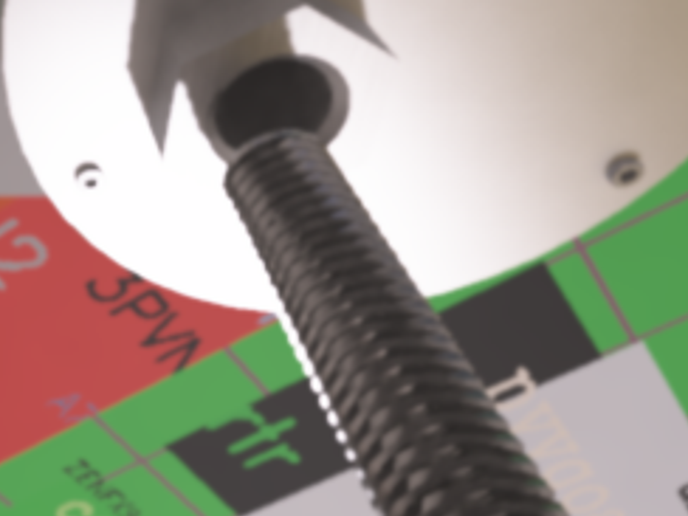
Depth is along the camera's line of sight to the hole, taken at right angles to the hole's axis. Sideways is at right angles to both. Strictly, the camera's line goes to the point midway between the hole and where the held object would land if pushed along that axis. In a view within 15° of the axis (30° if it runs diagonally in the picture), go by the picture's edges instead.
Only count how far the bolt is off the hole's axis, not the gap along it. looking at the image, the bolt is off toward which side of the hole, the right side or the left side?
the left side

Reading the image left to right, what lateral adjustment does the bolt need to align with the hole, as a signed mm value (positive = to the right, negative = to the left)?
+4.1 mm

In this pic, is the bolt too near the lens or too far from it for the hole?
Too far

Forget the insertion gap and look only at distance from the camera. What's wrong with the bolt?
Too far from the camera.
